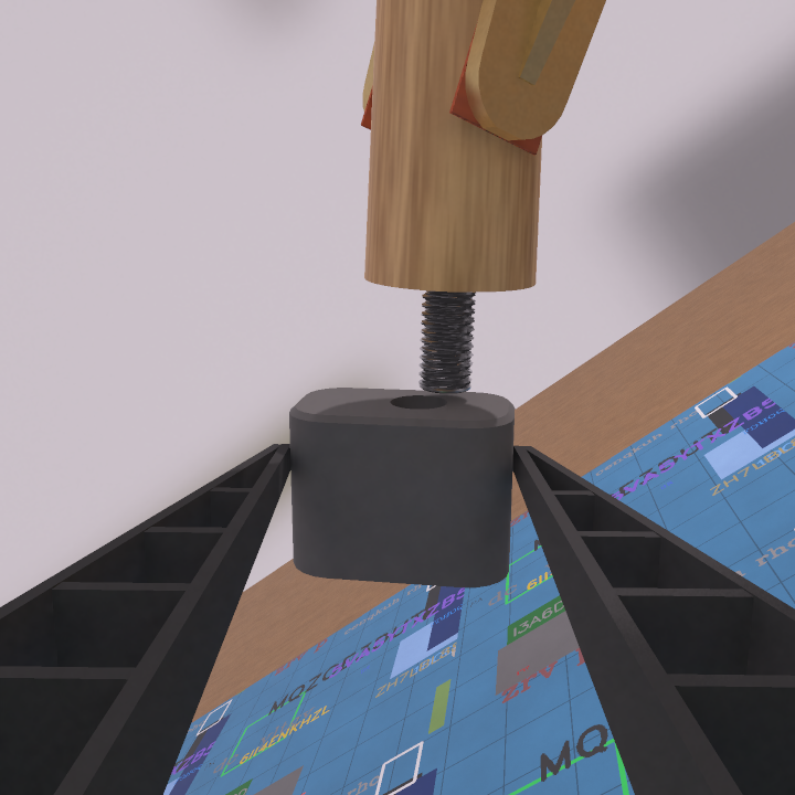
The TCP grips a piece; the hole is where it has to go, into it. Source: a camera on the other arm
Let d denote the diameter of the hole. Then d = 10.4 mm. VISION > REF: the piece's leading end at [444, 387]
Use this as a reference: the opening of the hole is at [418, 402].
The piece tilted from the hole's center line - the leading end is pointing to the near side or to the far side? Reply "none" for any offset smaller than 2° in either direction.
none
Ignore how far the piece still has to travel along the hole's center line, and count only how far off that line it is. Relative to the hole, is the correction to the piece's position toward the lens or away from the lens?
Toward the lens
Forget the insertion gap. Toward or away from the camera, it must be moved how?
Toward the camera
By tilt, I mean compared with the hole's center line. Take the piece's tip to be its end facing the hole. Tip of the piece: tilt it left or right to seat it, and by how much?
Right by 1.6°
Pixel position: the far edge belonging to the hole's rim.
[419, 395]
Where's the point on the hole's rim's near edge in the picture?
[418, 409]
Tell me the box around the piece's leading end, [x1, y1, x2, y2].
[419, 381, 470, 394]
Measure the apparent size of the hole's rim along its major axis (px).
57
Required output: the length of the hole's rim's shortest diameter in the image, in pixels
14
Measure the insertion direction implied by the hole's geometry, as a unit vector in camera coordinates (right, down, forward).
[0.00, 0.97, 0.23]
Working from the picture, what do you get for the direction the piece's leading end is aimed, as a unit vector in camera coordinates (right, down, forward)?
[-0.03, 0.97, 0.26]
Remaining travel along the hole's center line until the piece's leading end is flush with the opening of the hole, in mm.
2 mm
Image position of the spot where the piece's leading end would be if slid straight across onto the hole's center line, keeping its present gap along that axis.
[418, 390]
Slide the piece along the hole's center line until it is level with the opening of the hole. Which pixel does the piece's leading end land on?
[444, 398]
